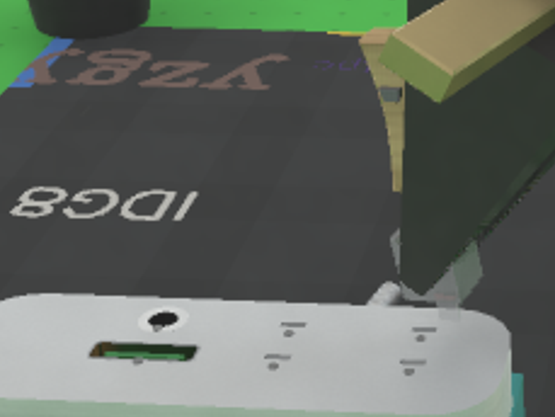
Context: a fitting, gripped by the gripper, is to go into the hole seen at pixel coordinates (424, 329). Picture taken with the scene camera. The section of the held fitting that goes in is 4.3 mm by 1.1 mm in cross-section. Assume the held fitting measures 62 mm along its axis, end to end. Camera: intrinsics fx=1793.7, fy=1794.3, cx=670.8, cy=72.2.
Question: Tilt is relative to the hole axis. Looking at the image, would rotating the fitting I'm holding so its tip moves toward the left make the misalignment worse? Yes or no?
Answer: No
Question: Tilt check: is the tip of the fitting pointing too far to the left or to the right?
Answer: right
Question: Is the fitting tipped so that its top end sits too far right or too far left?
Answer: left
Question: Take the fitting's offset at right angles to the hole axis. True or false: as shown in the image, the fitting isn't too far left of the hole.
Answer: True
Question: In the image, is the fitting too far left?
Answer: No
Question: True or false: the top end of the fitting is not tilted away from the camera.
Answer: True
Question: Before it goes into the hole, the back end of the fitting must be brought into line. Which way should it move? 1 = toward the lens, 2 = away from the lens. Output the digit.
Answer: 2
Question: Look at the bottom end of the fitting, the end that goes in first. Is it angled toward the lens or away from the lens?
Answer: away
